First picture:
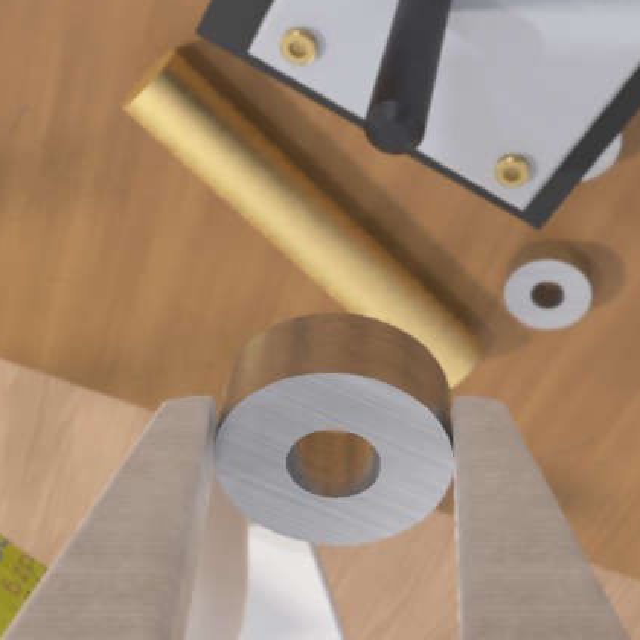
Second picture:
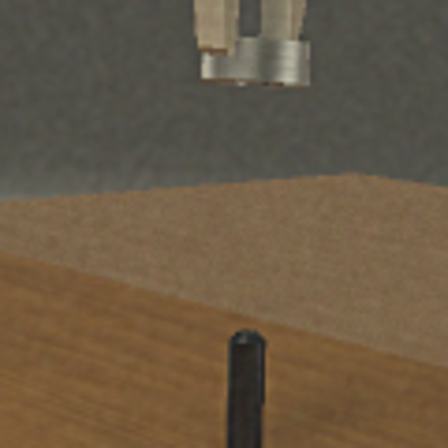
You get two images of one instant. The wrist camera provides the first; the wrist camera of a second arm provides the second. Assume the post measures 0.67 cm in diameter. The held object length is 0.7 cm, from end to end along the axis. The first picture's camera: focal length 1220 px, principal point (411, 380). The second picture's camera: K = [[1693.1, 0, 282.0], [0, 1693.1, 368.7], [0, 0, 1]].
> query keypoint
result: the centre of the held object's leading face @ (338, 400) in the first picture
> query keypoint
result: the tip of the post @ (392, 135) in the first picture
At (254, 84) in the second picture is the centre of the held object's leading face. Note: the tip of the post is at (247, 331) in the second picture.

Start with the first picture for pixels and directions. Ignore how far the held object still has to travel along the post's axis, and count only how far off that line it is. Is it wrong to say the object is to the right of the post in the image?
No
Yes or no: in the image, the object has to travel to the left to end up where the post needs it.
Yes
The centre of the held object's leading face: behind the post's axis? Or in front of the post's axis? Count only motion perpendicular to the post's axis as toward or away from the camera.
in front
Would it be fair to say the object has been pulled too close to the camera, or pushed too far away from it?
pulled
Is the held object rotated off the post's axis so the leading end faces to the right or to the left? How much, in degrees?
left, 6°
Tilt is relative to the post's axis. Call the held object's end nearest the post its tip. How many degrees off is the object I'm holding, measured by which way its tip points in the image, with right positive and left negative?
-6°
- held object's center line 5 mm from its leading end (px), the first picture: (335, 442)
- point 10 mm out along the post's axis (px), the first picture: (380, 185)
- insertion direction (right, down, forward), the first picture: [0.11, -0.65, 0.75]
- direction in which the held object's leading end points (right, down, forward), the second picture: [-0.07, 0.99, 0.13]
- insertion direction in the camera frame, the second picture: [-0.03, 0.97, 0.23]
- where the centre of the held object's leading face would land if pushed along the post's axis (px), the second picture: (246, 330)
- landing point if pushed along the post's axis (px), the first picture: (401, 131)
